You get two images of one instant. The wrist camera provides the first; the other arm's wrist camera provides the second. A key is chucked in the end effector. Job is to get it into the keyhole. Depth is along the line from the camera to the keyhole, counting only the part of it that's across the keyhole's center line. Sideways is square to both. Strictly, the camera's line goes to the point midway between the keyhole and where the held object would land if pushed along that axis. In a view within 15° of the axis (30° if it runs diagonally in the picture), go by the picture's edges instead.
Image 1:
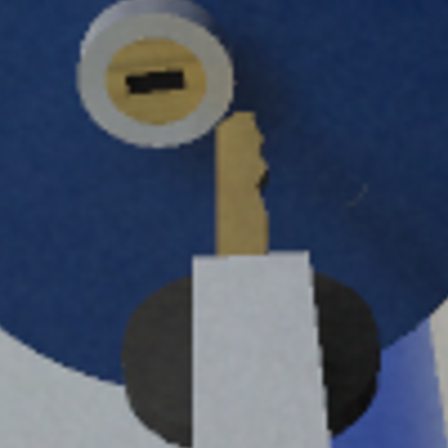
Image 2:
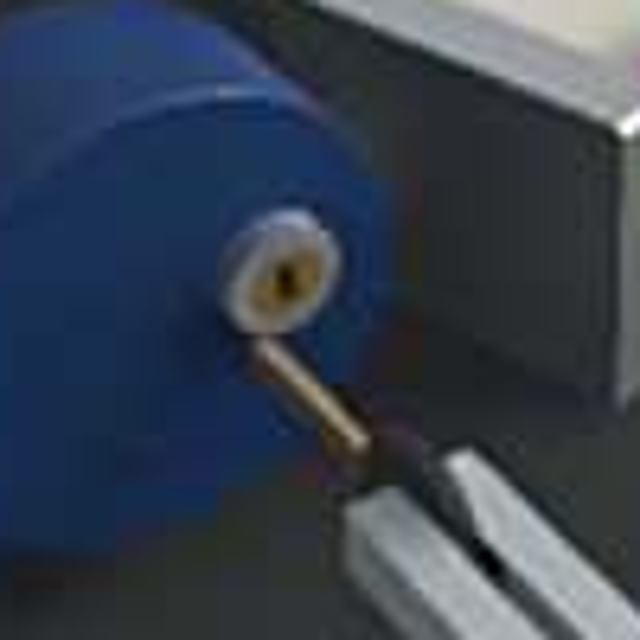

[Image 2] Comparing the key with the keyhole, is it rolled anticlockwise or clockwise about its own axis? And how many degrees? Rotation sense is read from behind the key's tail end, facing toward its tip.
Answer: clockwise, 5°

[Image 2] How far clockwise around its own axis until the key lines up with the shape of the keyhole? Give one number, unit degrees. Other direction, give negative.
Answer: -5
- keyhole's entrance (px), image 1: (155, 81)
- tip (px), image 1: (245, 119)
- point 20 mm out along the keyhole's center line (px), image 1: (148, 172)
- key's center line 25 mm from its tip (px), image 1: (248, 239)
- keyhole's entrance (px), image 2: (286, 281)
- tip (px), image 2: (255, 349)
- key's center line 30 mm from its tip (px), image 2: (362, 459)
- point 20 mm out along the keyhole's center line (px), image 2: (358, 350)
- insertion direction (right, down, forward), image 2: [-0.63, -0.46, 0.63]
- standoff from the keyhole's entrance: 0.1 mm
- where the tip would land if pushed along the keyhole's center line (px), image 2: (254, 349)
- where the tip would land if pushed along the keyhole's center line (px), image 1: (245, 118)

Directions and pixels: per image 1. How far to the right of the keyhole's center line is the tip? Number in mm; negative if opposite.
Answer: 11.2
